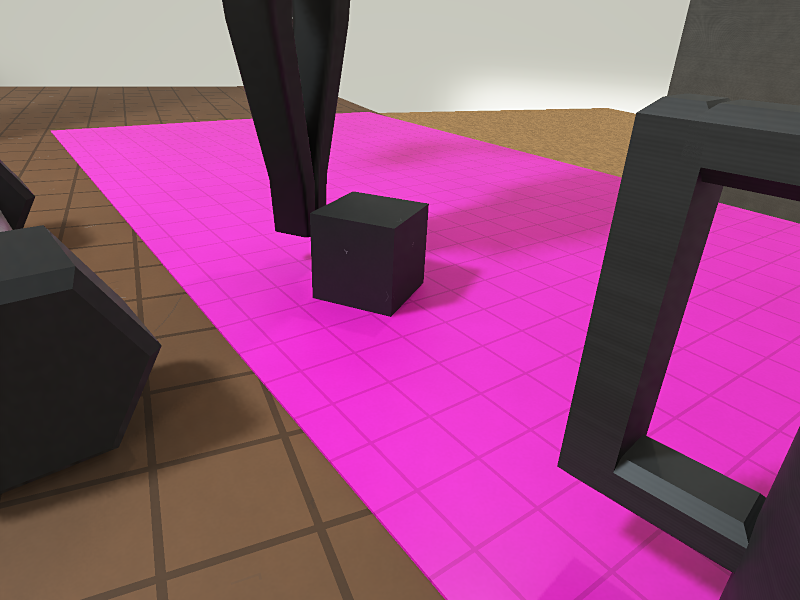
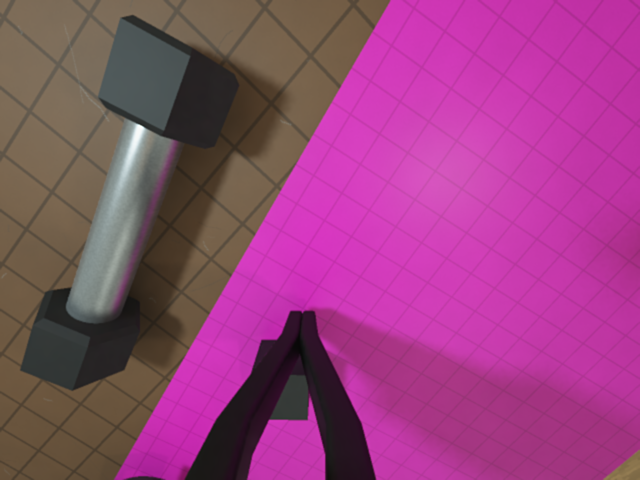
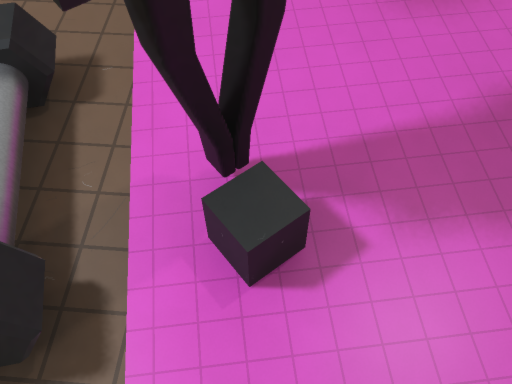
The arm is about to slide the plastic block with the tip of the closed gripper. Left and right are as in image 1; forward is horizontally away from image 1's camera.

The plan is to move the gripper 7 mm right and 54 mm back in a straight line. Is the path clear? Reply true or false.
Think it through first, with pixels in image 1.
Path of the gripper's tip: (300, 229) to (296, 289)
Height above the table: 14 mm to 14 mm
After 25 mm, a finger hits the plastic block at (330, 202).
Answer: false
